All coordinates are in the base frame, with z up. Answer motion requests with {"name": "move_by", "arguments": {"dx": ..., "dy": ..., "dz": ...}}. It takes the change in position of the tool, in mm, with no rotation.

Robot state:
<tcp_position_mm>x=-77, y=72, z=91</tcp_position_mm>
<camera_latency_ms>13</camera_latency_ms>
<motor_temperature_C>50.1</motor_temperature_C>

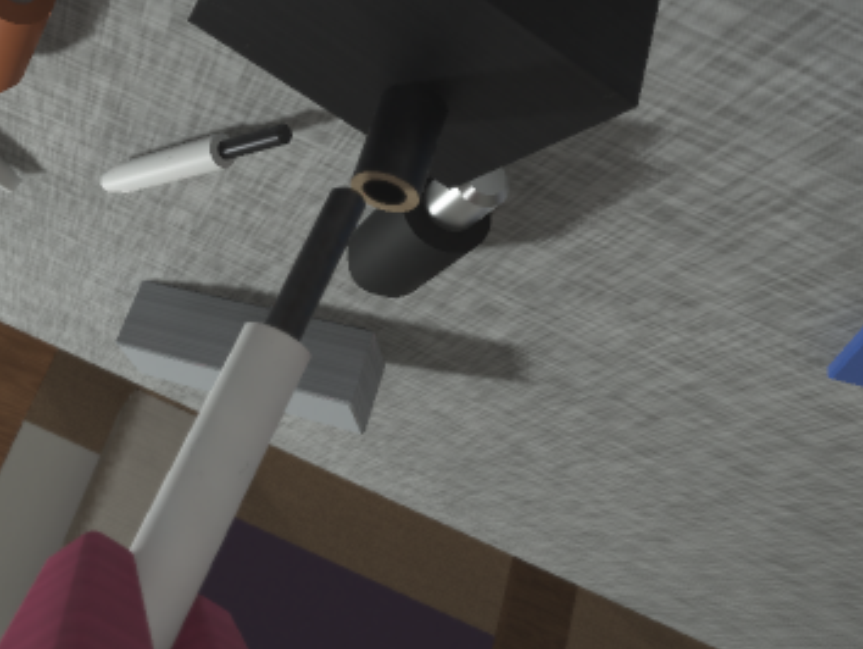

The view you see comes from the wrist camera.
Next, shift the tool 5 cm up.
{"name": "move_by", "arguments": {"dx": 0, "dy": 0, "dz": 50}}

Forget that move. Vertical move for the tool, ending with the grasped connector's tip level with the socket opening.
{"name": "move_by", "arguments": {"dx": 0, "dy": 0, "dz": -2}}

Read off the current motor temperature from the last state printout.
50.1 C
